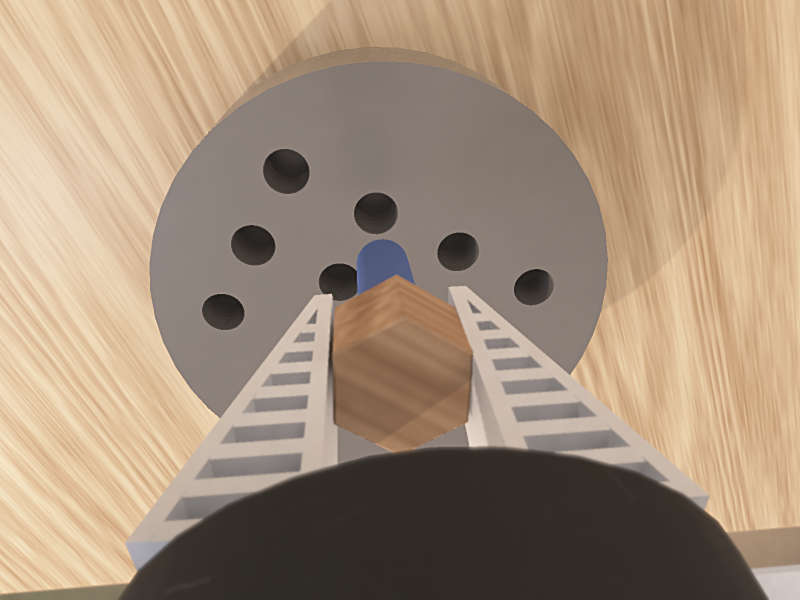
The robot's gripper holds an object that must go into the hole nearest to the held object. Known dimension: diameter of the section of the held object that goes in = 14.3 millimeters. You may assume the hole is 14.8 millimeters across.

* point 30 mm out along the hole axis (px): (380,249)
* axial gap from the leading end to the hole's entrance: 40.0 mm
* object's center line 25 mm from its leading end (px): (387,295)
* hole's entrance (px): (376,213)
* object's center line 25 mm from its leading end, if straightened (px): (387,306)
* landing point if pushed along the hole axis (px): (375,213)
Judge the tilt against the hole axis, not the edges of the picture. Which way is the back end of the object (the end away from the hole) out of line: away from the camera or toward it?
Toward it
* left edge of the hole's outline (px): (354,216)
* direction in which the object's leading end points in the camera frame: [-0.08, -0.37, 0.93]
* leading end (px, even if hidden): (382,263)
